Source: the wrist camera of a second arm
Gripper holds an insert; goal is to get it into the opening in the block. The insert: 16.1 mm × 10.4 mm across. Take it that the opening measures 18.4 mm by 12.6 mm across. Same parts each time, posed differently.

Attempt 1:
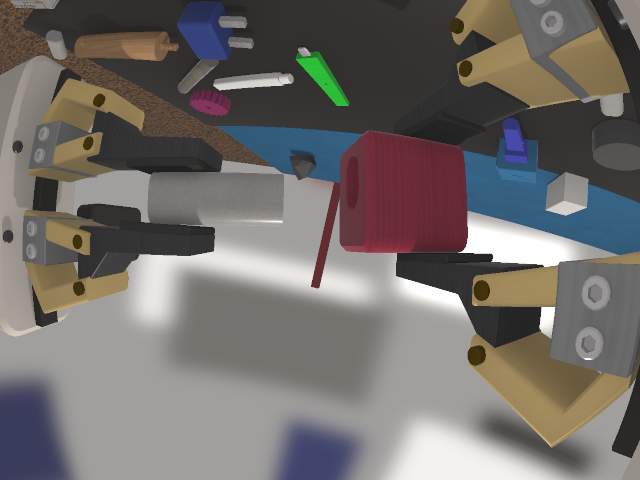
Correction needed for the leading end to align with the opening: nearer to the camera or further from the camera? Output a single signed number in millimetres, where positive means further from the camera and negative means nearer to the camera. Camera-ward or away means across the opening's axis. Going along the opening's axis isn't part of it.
2.2
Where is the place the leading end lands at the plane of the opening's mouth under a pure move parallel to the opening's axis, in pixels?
[353, 203]
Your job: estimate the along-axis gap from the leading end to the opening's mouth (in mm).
22.9

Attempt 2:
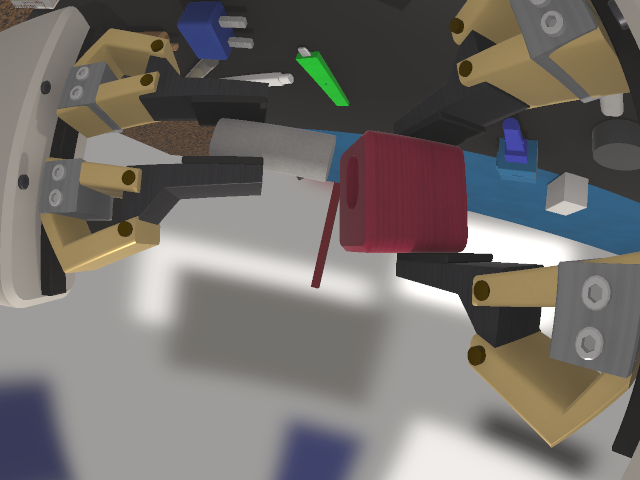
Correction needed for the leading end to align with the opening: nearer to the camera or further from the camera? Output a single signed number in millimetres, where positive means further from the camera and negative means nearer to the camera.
-2.0
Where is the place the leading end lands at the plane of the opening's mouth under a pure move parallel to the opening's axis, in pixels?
[351, 160]
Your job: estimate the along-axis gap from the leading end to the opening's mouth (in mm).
7.2

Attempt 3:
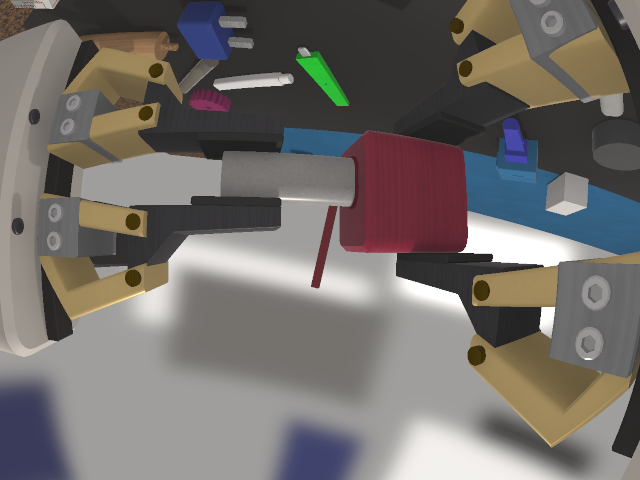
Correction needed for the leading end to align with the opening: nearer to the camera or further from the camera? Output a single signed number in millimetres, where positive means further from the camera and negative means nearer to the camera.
0.0
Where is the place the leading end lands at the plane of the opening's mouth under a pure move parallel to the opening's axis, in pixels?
[352, 182]
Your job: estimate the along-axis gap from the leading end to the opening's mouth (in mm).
0.8

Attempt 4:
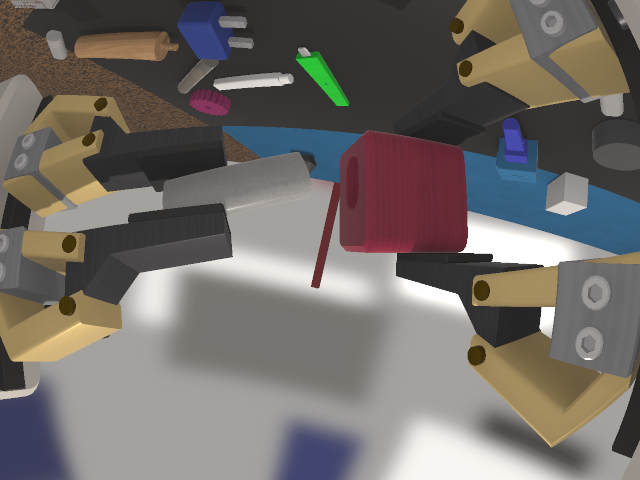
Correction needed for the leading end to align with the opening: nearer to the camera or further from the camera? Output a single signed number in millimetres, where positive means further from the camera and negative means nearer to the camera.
5.8
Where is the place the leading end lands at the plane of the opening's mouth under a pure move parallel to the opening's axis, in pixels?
[358, 177]
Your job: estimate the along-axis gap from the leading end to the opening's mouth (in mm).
17.2

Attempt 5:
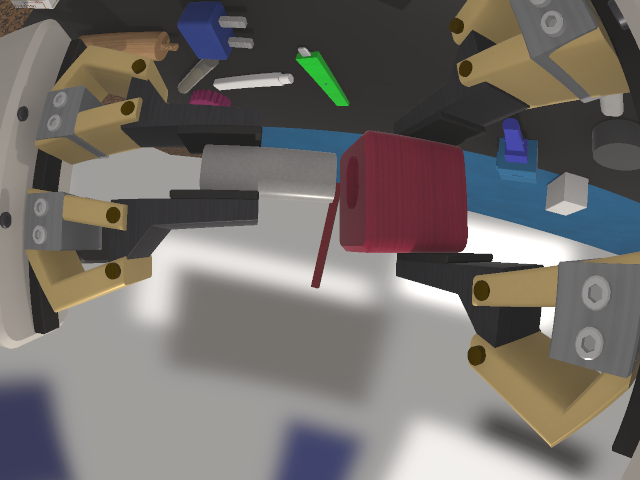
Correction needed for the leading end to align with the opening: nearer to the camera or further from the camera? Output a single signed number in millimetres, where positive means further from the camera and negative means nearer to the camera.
1.5
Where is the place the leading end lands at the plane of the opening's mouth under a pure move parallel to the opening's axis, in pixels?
[353, 179]
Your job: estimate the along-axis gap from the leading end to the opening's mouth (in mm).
7.0

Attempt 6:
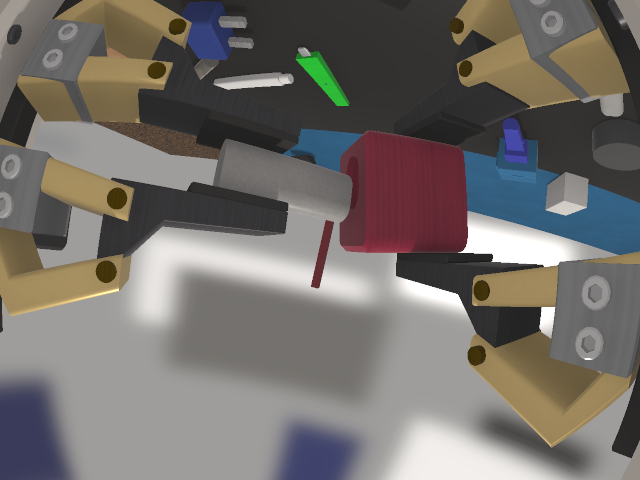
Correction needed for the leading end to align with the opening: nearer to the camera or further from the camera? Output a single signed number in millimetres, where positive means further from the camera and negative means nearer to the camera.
-0.2
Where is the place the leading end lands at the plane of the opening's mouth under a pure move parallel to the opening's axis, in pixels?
[350, 199]
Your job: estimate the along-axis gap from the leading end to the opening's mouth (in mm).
3.2

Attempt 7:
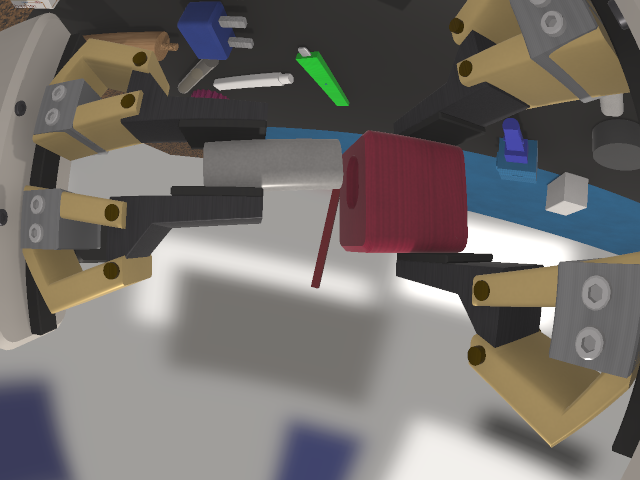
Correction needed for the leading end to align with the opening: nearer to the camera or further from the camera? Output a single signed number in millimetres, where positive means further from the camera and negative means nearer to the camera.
2.0
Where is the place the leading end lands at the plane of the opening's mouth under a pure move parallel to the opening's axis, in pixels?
[355, 165]
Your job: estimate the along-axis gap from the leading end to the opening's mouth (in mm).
6.0

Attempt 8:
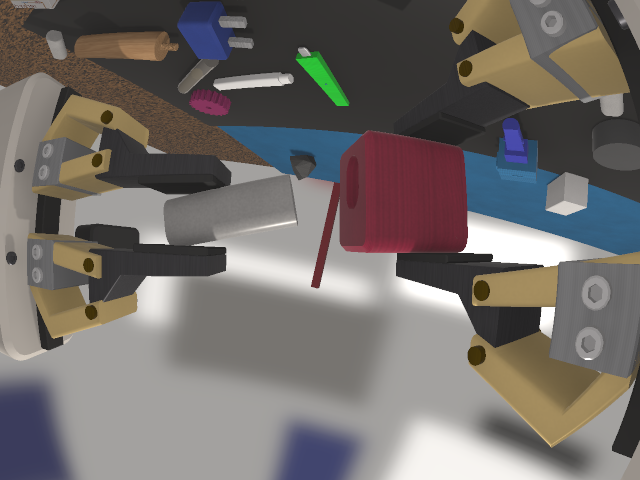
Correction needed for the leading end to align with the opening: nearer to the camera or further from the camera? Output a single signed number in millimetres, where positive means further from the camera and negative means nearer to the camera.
4.3
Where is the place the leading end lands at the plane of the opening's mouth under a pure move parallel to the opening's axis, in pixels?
[355, 202]
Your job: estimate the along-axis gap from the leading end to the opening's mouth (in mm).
19.6
